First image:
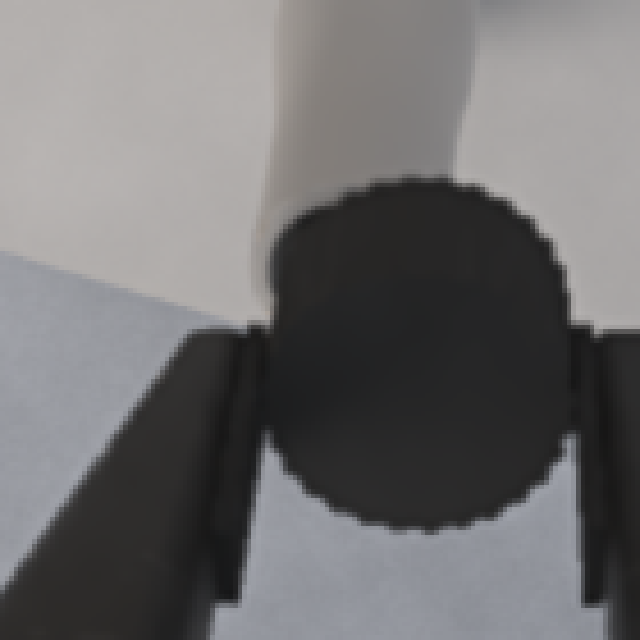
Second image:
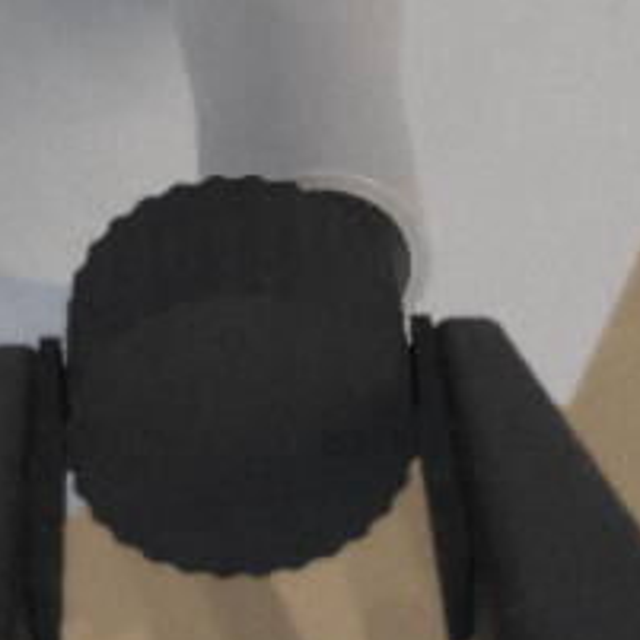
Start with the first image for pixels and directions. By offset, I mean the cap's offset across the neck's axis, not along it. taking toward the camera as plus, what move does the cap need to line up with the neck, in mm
-1 mm
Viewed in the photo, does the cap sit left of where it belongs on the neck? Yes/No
No
